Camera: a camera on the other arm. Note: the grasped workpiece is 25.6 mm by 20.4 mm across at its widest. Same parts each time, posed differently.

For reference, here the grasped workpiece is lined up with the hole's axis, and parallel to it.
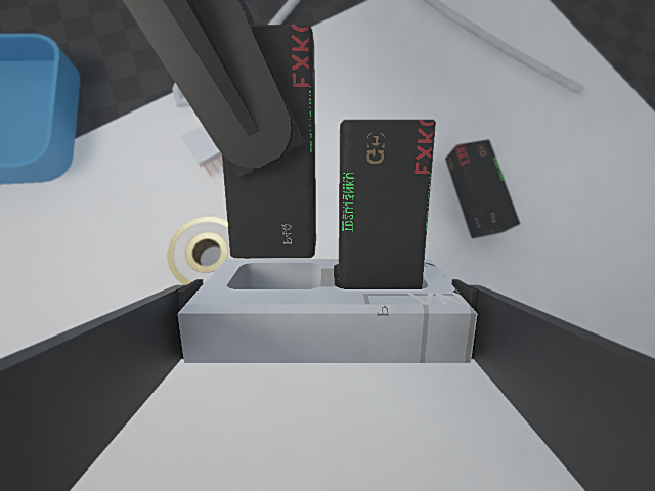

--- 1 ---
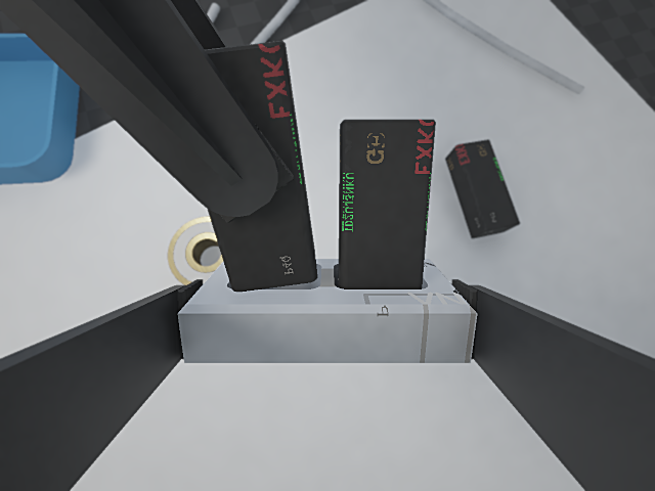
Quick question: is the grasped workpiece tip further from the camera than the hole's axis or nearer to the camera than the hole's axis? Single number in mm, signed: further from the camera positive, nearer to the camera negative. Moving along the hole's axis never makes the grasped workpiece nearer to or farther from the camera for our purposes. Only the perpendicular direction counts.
-4.5
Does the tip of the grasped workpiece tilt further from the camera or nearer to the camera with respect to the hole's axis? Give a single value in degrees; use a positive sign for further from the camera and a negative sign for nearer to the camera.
+14.0
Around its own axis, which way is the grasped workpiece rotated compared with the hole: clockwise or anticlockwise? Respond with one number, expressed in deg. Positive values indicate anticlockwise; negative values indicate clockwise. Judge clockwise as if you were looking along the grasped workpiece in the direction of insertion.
+4.1
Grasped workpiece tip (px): (276, 268)
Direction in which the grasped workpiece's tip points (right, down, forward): [0.10, 0.85, 0.52]

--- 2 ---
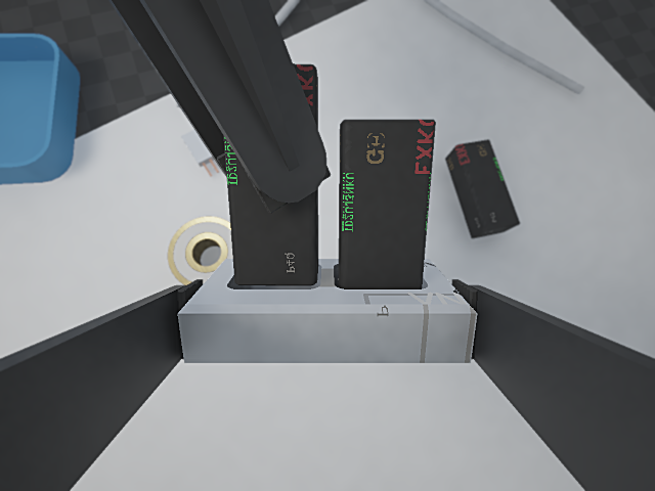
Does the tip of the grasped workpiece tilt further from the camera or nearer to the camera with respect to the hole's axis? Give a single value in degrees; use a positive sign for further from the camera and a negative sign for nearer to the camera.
+0.1
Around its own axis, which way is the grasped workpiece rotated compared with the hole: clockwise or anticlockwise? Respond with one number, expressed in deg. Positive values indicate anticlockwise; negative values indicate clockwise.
0.0
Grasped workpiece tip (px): (279, 274)
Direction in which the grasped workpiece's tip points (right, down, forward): [-0.01, 0.96, 0.29]
